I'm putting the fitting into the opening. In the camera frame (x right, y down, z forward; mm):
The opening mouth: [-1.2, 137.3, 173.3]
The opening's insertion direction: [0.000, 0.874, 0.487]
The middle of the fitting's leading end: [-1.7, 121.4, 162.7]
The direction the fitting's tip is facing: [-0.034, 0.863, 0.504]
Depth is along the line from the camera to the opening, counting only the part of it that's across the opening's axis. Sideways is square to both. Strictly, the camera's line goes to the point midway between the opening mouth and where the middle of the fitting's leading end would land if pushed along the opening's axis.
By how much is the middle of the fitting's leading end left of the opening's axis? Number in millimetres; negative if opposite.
0.5
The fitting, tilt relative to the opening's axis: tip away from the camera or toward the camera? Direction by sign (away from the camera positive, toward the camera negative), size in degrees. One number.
1.2
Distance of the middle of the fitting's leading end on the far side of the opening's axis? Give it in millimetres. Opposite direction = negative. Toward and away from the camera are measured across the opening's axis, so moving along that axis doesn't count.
-1.5
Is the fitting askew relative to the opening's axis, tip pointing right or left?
Left
